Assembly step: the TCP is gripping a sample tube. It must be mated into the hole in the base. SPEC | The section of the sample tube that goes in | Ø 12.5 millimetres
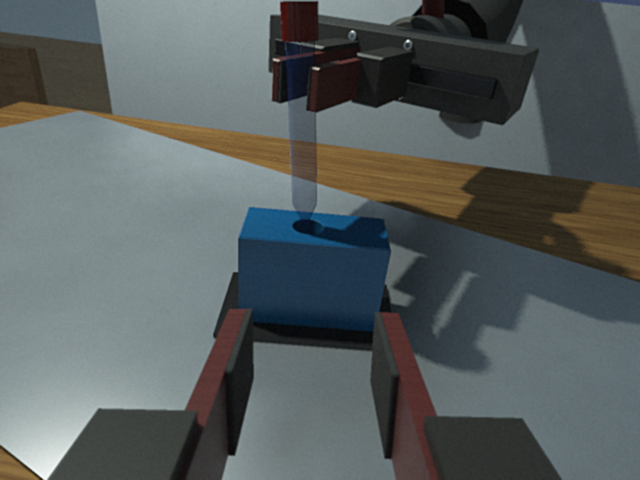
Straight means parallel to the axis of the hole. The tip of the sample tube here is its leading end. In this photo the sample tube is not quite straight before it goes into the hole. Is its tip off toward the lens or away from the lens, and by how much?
Toward the lens, 3°
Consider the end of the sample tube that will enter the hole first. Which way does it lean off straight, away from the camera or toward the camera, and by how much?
Toward the camera, 3°
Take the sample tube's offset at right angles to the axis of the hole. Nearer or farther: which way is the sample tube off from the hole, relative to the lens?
Nearer
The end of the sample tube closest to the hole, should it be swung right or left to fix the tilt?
It should be swung left.
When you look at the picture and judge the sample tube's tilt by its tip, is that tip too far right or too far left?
The tip is too far right.
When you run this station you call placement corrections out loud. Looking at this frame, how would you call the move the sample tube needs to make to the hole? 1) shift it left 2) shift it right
2
